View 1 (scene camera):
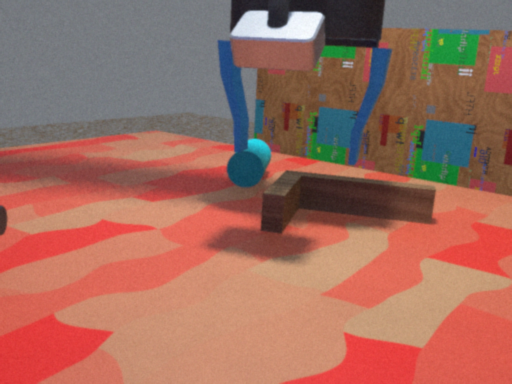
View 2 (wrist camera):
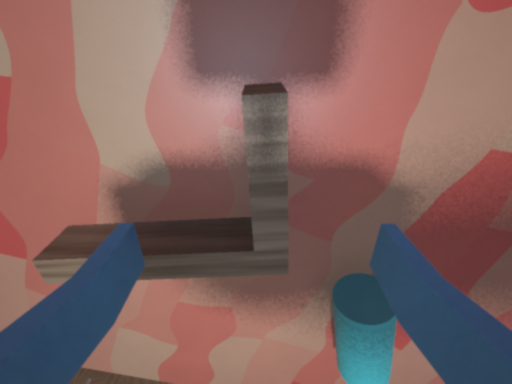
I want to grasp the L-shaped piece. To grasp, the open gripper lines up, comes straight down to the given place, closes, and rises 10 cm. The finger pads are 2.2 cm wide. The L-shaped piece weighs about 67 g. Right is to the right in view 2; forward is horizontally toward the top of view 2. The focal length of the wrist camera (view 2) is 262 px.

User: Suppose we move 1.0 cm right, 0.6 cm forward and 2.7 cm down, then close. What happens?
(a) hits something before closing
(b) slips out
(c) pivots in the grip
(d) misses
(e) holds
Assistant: e
